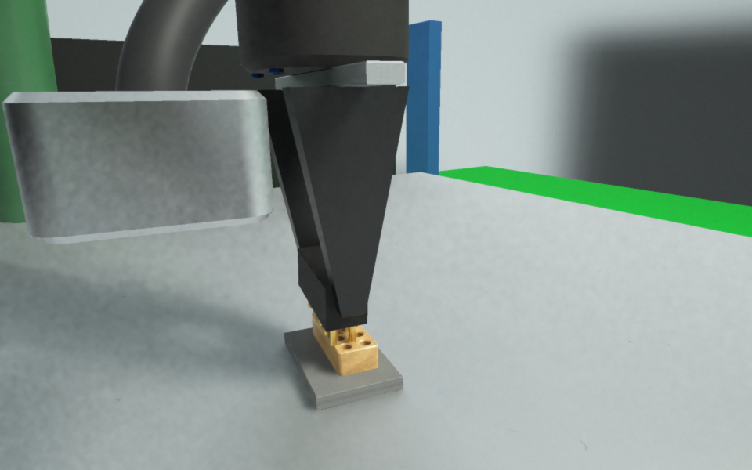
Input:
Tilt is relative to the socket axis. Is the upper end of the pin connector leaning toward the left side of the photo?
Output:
No

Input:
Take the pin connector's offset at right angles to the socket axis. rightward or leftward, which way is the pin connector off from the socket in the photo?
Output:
leftward

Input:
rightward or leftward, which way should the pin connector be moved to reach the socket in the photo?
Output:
rightward

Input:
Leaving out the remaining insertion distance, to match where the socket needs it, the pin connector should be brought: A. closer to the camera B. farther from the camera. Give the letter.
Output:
A

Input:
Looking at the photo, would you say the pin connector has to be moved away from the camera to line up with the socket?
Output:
No

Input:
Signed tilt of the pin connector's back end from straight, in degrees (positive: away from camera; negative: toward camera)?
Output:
-6°

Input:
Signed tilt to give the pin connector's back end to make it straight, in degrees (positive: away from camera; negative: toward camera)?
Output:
+6°
